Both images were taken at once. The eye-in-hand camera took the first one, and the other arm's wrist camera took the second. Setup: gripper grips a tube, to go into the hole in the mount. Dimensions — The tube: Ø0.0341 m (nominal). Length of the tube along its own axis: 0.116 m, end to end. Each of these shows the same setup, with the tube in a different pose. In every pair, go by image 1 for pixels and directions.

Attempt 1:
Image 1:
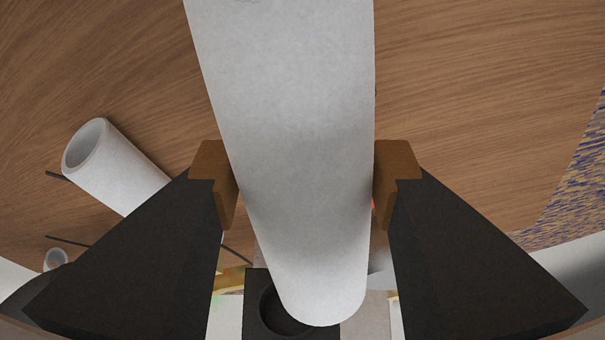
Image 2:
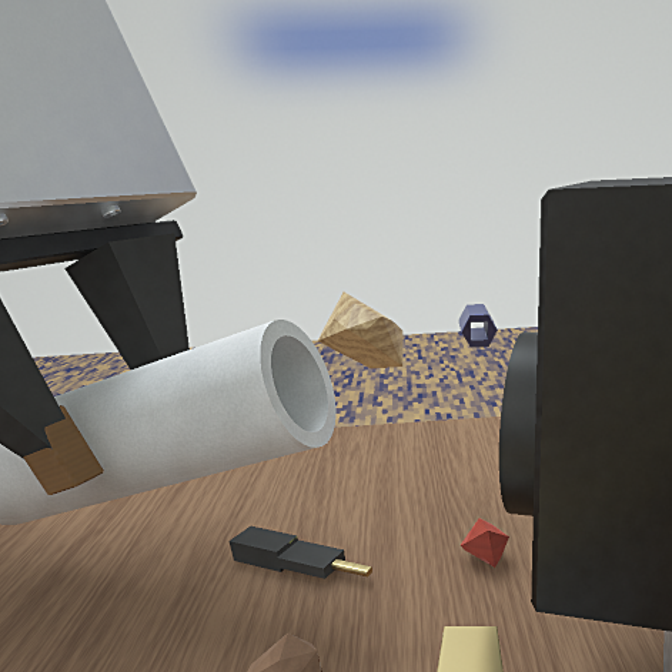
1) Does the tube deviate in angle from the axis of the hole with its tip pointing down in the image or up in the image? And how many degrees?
16 deg down

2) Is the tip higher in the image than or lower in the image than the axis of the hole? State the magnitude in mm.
0.5 mm lower

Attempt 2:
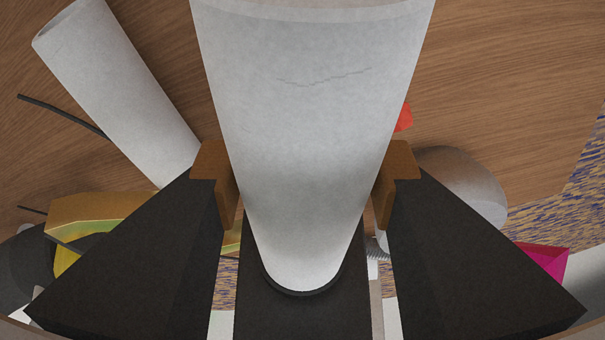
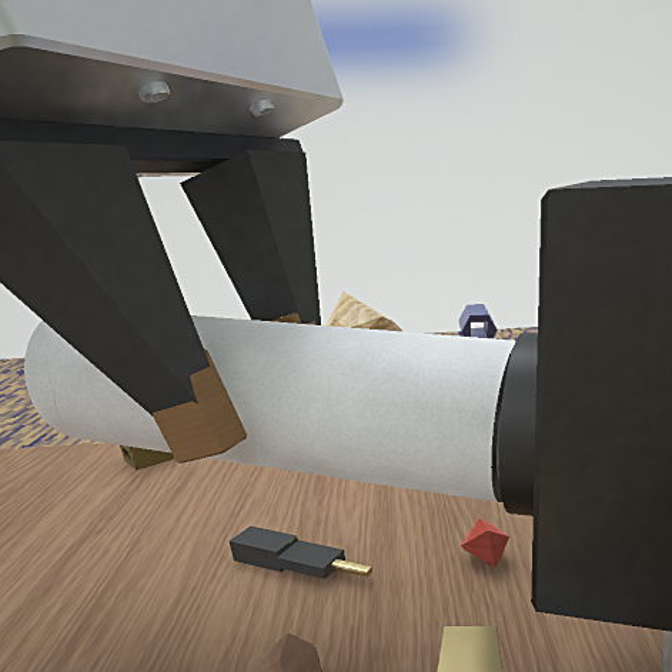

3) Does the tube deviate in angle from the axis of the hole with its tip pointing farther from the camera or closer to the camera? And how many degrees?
3 deg farther

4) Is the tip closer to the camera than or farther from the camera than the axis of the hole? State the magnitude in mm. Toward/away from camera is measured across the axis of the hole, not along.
0.1 mm closer

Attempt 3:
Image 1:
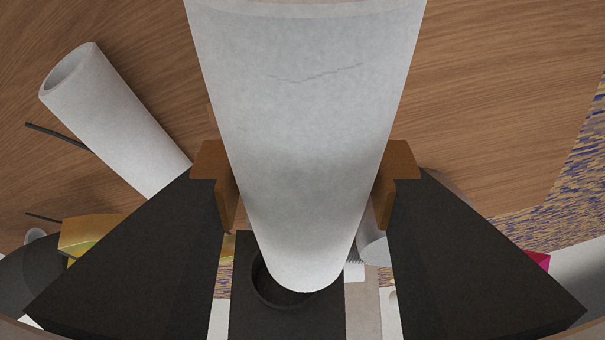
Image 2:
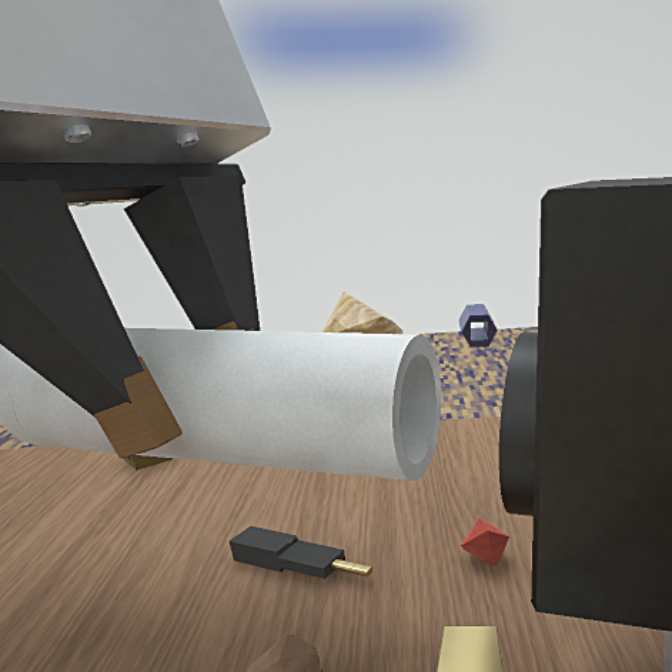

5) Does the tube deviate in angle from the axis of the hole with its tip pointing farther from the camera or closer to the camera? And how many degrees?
0 deg

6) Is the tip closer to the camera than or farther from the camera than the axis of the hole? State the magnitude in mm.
0.3 mm farther
